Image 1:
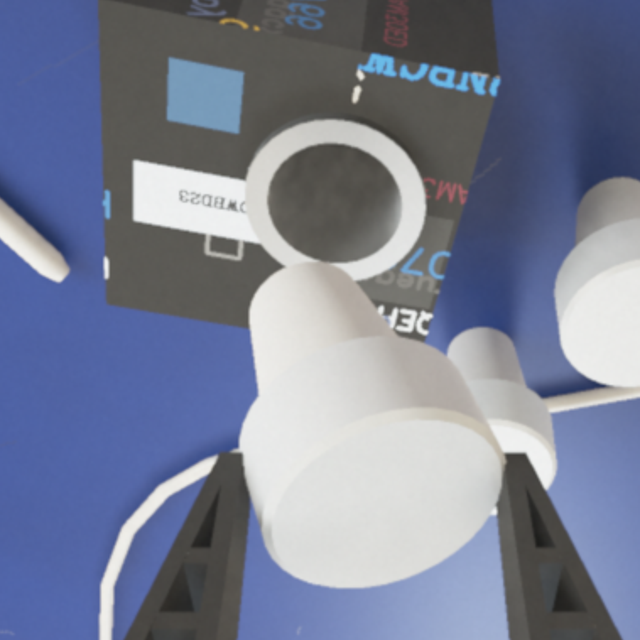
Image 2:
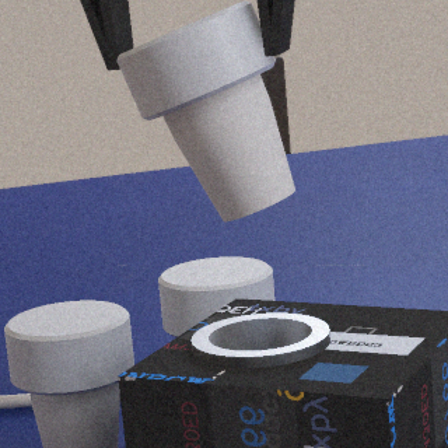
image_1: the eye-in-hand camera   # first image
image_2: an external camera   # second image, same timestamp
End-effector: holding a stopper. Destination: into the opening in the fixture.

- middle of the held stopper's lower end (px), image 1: (305, 310)
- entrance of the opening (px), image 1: (334, 206)
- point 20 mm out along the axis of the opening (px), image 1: (326, 273)
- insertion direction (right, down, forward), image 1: [0.04, -0.74, 0.67]
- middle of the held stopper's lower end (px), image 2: (259, 205)
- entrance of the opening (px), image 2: (260, 333)
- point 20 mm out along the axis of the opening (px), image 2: (253, 249)
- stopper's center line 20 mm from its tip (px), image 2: (223, 122)
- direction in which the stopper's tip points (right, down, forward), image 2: [0.39, 0.91, 0.14]
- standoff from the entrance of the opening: 30.2 mm
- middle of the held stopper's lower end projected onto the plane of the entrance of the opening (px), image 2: (269, 334)
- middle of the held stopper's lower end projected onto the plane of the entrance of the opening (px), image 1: (321, 204)
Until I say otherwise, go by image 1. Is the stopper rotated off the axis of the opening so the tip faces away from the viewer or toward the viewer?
away
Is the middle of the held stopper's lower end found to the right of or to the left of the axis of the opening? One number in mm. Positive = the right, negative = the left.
-2.3
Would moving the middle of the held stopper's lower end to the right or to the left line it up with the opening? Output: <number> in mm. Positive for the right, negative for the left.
+2.3
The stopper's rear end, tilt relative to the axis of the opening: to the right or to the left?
right
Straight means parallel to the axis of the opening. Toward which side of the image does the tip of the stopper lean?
Left
